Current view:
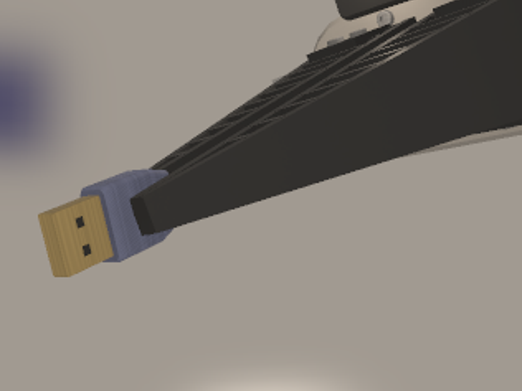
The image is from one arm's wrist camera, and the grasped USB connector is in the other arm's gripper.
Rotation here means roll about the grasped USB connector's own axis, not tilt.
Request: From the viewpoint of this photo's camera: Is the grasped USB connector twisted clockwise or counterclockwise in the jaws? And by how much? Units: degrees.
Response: Clockwise, 8°

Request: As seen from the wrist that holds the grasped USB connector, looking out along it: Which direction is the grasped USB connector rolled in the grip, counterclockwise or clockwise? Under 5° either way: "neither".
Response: Counterclockwise

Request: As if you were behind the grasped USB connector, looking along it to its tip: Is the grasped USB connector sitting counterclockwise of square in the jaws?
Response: Yes

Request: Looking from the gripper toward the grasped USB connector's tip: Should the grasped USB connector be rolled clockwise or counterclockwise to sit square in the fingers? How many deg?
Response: Clockwise, 8°
